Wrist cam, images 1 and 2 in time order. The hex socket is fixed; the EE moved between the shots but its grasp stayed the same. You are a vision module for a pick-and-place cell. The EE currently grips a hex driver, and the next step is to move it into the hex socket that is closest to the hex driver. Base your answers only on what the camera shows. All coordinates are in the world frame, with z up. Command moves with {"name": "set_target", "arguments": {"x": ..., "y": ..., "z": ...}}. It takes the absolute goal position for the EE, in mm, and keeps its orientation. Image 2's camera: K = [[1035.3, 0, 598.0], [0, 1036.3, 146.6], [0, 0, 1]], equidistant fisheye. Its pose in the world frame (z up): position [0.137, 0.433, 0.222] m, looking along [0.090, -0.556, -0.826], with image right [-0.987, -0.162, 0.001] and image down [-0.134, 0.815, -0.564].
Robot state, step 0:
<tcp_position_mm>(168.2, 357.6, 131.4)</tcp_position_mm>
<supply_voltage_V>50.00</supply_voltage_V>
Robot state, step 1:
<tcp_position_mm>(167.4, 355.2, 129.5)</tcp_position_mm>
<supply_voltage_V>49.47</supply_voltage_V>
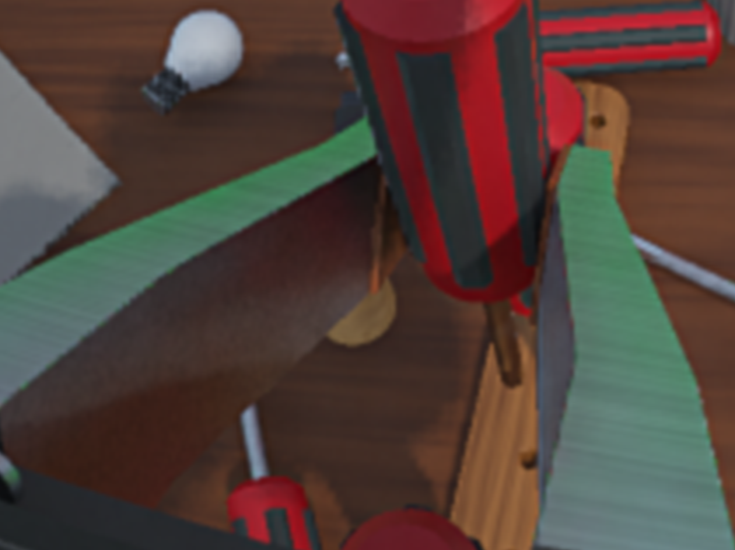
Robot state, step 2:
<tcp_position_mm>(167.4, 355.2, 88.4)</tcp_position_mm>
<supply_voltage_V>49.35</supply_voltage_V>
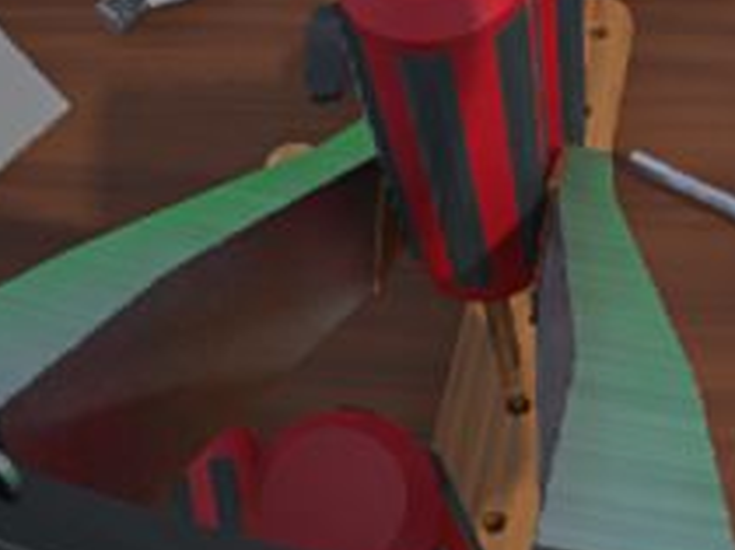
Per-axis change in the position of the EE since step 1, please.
(0.0, 0.0, -41.1)
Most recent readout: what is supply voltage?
49.35 V
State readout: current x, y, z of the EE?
(167.4, 355.2, 88.4)
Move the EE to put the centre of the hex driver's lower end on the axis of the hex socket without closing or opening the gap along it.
{"name": "set_target", "arguments": {"x": 167.4, "y": 355.2, "z": 88.4}}
